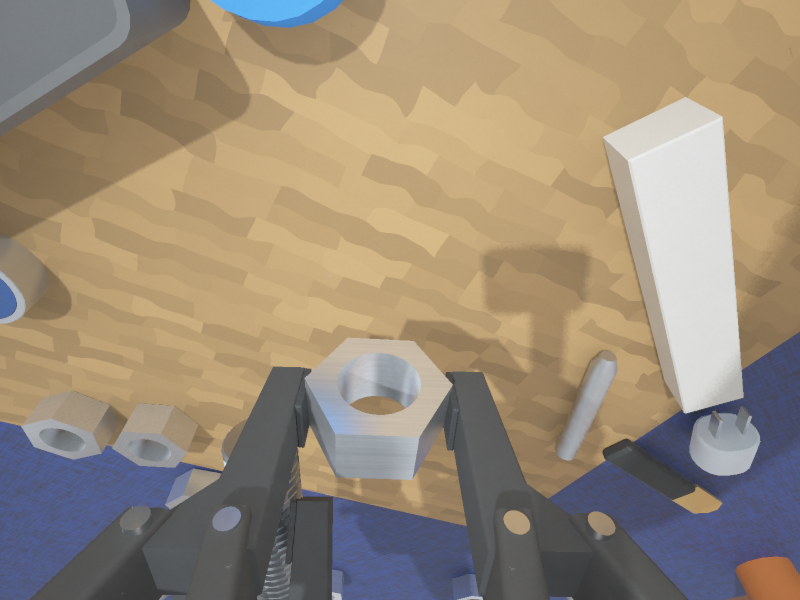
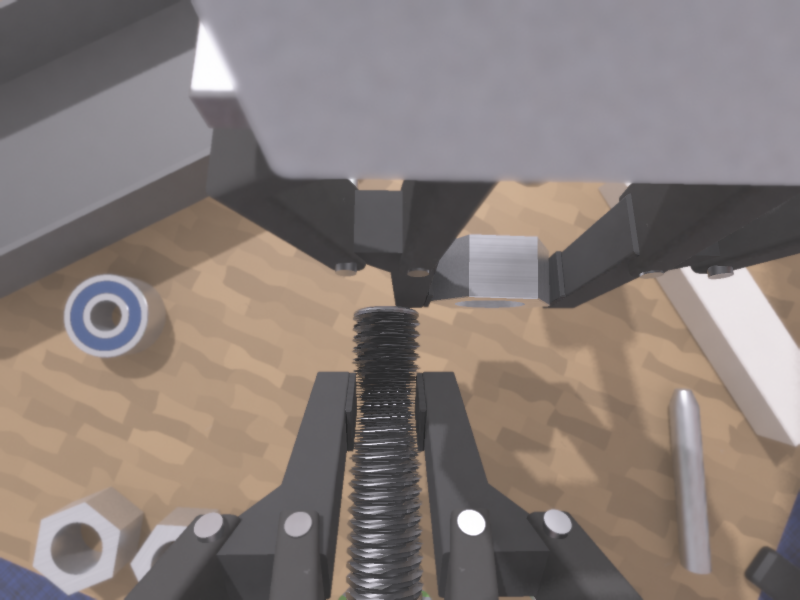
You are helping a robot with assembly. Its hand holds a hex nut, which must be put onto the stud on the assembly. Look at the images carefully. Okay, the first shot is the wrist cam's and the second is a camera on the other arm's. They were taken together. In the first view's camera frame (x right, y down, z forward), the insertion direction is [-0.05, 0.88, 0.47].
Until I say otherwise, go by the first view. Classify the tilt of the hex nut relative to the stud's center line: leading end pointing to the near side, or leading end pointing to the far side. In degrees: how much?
8° to the far side
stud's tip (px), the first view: (259, 438)
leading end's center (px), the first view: (376, 425)
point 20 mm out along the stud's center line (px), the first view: (251, 379)
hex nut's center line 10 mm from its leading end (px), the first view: (378, 400)
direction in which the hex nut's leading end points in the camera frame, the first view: [-0.08, 0.81, 0.58]
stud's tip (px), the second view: (386, 312)
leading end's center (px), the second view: (489, 304)
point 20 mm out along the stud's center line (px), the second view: (386, 248)
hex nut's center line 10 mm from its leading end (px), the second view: (489, 271)
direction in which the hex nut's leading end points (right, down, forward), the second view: [-0.03, 0.99, -0.12]
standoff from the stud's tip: 3 mm
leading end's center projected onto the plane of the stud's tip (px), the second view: (489, 315)
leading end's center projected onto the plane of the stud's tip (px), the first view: (376, 434)

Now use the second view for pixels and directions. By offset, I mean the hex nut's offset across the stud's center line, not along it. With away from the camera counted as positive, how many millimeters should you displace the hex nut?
-6 mm

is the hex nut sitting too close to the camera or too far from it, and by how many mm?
too far from the camera, 6 mm
